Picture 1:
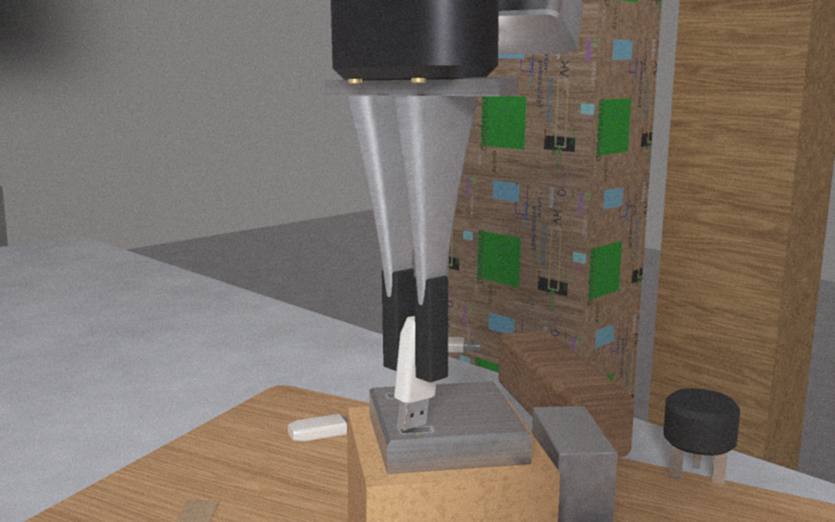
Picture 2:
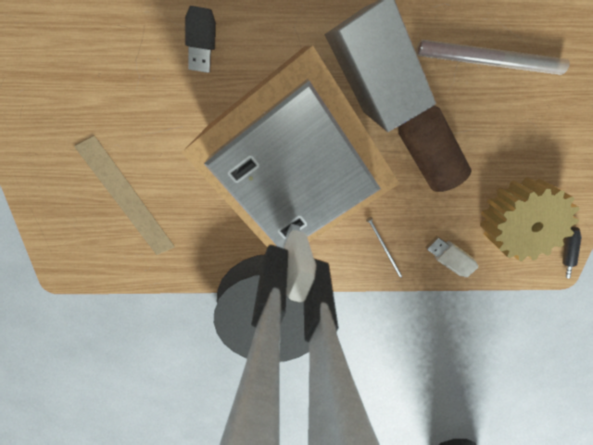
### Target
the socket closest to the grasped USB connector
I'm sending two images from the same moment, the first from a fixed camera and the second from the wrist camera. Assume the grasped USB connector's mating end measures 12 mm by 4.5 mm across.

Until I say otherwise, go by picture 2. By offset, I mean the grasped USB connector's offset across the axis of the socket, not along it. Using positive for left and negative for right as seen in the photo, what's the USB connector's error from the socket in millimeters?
+0.7 mm
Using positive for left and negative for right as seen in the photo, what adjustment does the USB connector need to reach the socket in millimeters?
-0.7 mm
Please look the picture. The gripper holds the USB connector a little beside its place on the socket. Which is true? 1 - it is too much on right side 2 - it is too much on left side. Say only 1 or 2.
2
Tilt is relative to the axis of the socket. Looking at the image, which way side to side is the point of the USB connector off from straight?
Left
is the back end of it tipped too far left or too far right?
right
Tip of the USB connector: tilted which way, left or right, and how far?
4° to the left
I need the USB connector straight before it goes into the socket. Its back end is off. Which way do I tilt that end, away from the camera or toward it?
Away from the camera.
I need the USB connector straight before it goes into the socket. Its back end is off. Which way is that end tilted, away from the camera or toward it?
Toward the camera.
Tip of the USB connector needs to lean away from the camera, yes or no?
No
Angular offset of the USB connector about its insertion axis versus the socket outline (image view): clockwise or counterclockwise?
counterclockwise
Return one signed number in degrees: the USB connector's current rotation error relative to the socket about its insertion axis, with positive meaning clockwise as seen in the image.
-33
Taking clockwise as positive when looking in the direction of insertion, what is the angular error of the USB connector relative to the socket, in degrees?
-33°
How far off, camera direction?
2.9 mm too far from the camera.
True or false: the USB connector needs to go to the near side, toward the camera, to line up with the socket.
True
